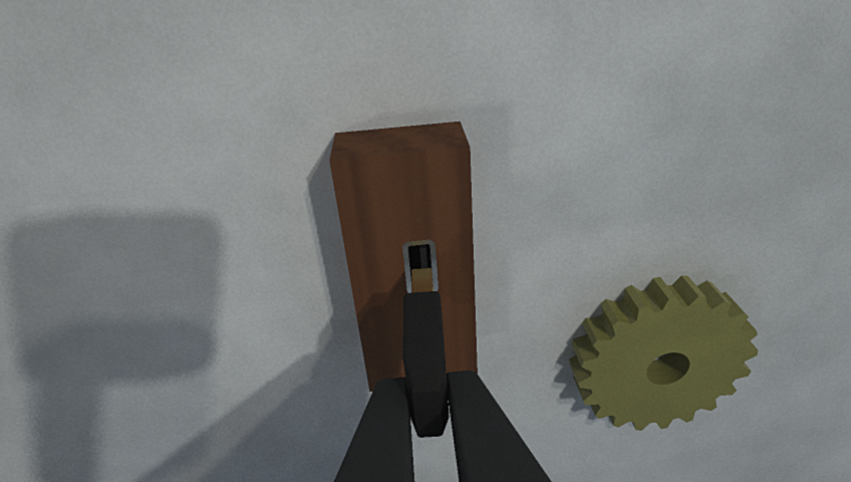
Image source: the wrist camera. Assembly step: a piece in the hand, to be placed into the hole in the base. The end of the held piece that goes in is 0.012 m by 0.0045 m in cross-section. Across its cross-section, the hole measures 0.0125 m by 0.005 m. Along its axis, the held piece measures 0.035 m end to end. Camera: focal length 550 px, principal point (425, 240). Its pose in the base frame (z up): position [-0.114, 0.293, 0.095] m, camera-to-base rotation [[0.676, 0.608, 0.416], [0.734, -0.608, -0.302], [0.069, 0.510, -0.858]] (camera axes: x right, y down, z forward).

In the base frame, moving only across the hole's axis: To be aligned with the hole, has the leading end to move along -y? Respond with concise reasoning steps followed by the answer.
Move right ≈ -0.1 mm, along [0.61, 0.79, 0.00]
Move to the far side ≈ -3.7 mm, along [0.79, -0.61, 0.00]
y: -0.1 × 0.79 + -3.7 × -0.61 = 2.2 mm
Final answer: no
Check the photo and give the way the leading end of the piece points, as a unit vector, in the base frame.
[-0.01, 0.06, -1.00]
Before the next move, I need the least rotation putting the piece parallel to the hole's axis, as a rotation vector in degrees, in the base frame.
[-4, 0, 0]
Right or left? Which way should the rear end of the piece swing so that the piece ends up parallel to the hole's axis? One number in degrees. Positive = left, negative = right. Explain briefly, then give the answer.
Leading end at (423, 289)
30 mm back along its center line: (427, 393)
If it were straight, that would be at (434, 387)
The difference has a component of 7.9 px left
At about 5.55 px/mm, that's 7.9 / 5.55 = 1.4 mm
Its rear end leans asin(1.4 / 30) = 3° that way, so its leading end points right
Final answer: -3
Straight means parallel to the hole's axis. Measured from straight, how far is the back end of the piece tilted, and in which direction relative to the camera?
2°, away from the camera
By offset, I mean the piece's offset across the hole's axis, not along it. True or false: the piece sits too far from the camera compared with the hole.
True
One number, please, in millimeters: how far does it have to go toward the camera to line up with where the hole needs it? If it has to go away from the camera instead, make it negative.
+3.7 mm
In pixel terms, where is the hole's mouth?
(420, 268)
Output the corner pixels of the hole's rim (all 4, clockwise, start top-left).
(407, 245), (429, 243), (433, 289), (412, 291)
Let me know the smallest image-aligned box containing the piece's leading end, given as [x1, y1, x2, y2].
[411, 267, 435, 310]
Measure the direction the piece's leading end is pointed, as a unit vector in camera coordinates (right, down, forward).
[-0.03, -0.55, 0.83]
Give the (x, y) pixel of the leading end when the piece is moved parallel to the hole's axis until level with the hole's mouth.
(422, 281)
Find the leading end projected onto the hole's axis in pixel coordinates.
(421, 275)
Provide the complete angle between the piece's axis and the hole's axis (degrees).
4 degrees
